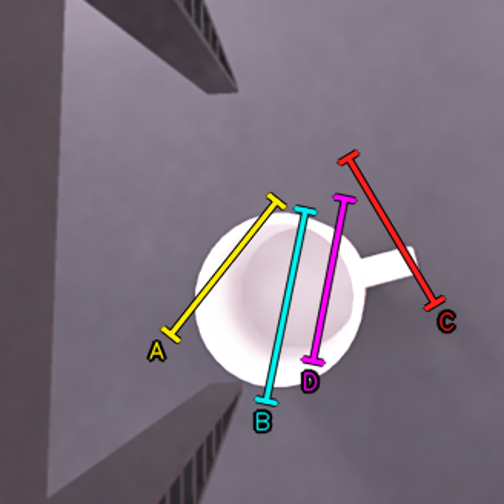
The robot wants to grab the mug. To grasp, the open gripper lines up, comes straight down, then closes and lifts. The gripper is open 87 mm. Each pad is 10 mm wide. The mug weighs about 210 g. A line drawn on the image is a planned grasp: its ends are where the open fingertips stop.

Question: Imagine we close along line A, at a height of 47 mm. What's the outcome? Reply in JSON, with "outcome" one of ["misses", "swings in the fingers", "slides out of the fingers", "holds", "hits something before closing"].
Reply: {"outcome": "slides out of the fingers"}
